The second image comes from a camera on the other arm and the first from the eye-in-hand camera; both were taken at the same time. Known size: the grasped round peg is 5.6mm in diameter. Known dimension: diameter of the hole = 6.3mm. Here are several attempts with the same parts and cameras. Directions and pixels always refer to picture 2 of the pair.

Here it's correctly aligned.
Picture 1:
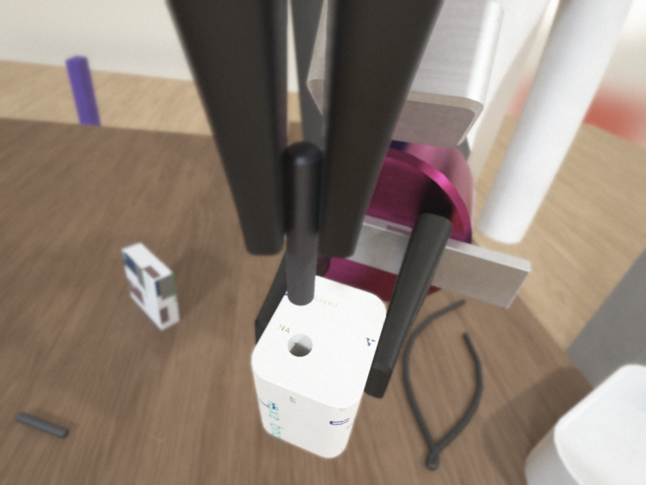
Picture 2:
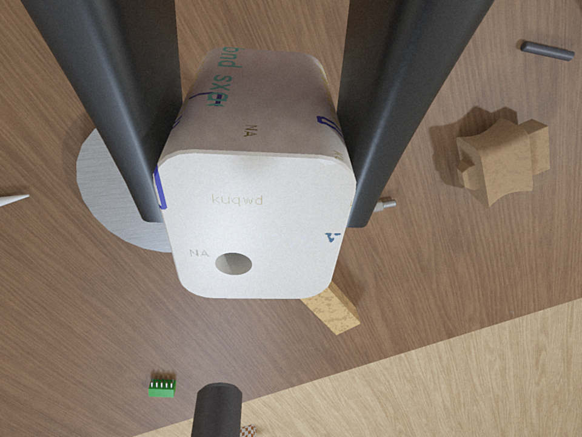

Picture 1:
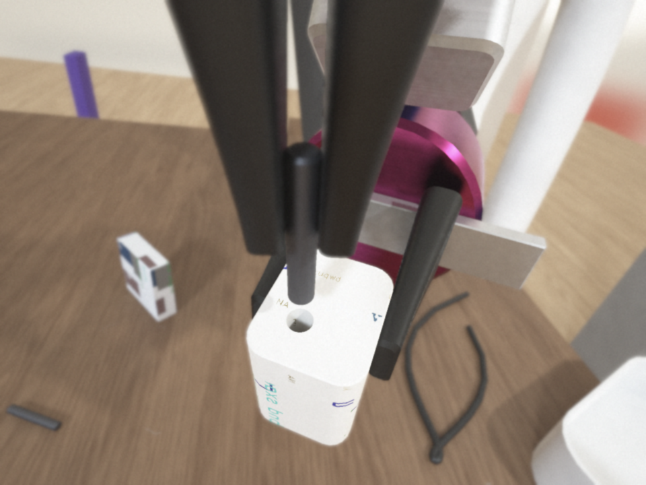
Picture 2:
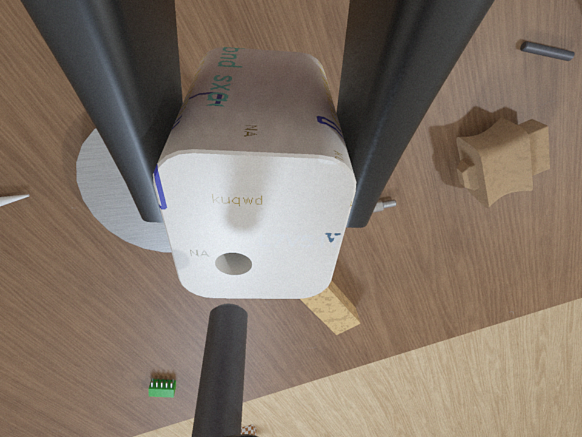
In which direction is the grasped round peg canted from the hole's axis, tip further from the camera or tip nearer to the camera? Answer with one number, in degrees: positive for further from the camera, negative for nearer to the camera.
0

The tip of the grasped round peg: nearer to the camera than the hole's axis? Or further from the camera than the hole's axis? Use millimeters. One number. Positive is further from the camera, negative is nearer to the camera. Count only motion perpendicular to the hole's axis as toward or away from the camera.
-0.2
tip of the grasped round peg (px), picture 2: (229, 311)
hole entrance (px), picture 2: (233, 264)

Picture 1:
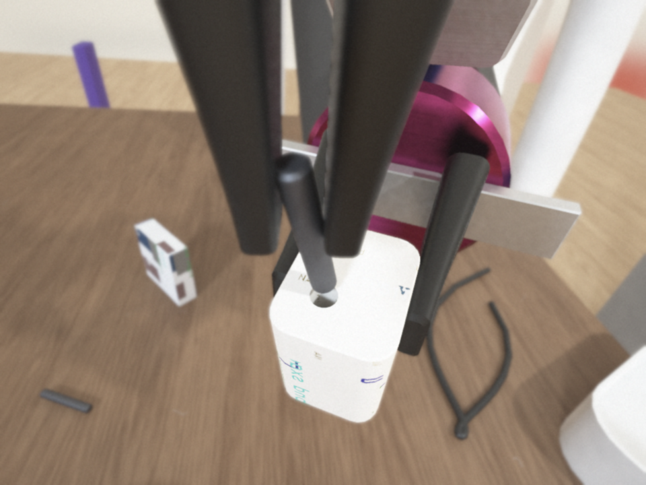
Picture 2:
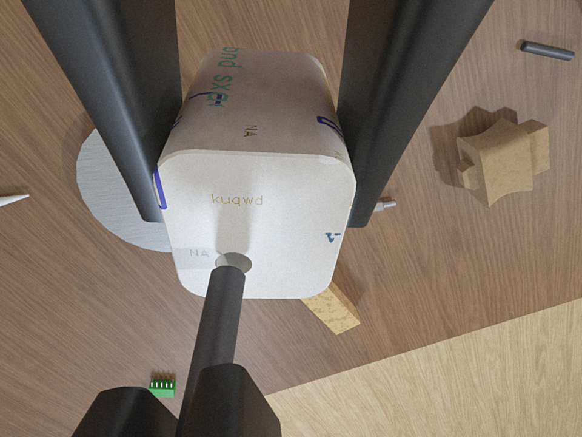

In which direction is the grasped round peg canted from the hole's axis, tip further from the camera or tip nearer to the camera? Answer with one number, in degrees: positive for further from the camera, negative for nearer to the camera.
-10

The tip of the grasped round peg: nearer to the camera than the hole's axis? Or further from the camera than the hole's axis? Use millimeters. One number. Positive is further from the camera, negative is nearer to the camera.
-1.3
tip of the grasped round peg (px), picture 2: (229, 271)
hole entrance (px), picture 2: (233, 264)

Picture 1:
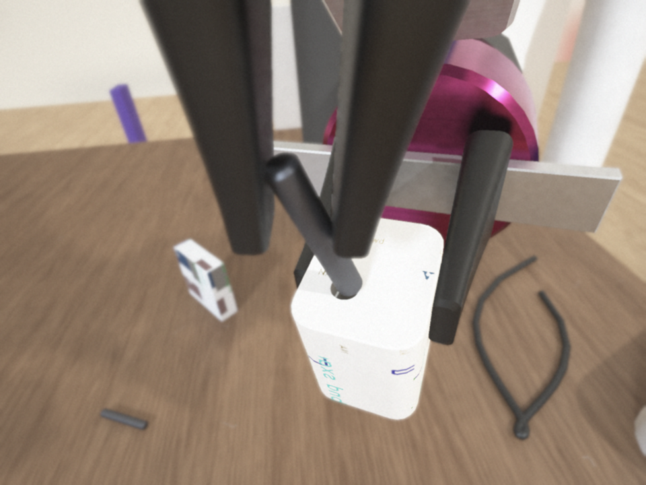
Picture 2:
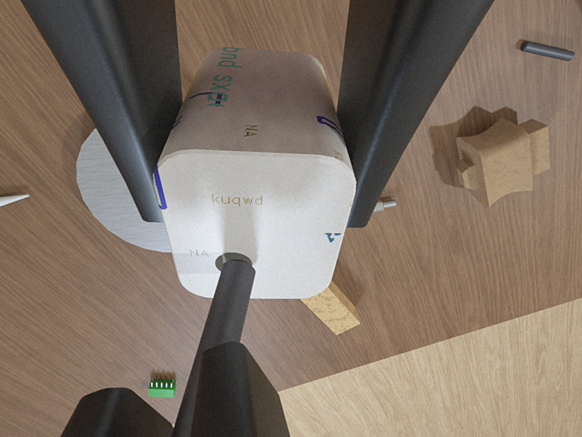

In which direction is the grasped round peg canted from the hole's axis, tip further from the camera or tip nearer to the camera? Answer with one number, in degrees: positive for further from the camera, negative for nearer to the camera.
-10

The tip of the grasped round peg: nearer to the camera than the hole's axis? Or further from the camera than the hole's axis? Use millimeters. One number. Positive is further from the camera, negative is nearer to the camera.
-0.5
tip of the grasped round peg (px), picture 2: (240, 266)
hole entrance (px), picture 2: (233, 264)

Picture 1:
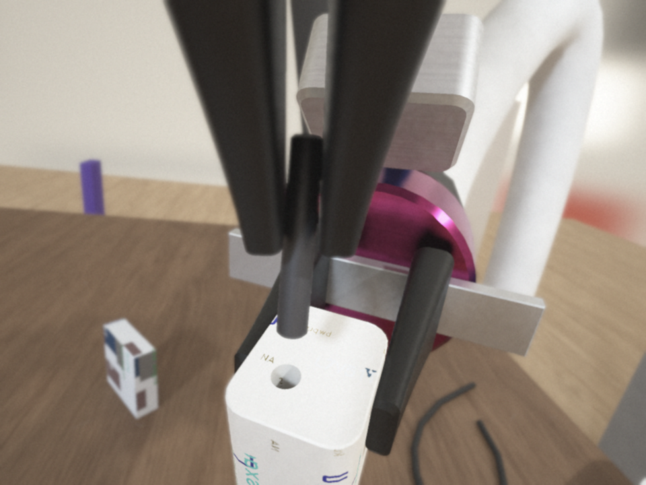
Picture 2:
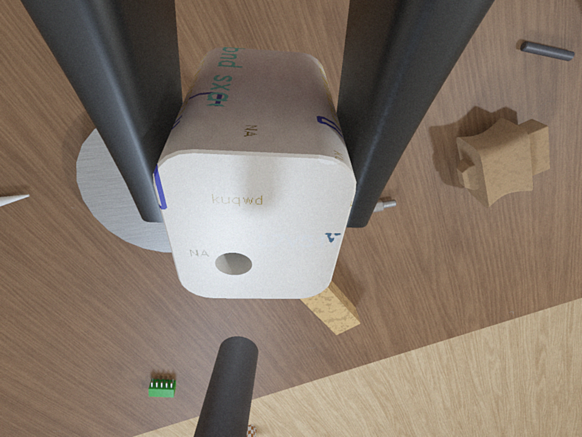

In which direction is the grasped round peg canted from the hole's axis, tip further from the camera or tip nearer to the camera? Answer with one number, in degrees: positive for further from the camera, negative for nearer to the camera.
21

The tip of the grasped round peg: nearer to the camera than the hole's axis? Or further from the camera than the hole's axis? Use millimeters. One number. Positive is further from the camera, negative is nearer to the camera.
1.5
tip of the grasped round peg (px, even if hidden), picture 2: (239, 348)
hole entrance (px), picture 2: (233, 264)
